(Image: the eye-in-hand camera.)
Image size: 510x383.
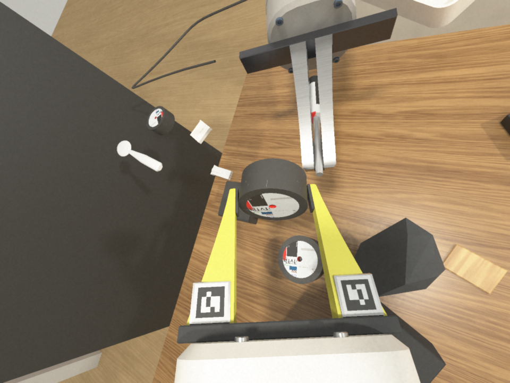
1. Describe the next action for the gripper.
Shift the held pulley 26.9 mm right and 2.2 mm towards the camera. Then push it straight on.
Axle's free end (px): (319, 174)
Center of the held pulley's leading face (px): (273, 177)
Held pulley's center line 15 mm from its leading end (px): (272, 199)
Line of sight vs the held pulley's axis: 56 deg
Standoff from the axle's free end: 0.7 mm
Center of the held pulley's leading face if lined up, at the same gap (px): (319, 175)
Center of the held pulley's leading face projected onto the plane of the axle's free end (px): (273, 176)
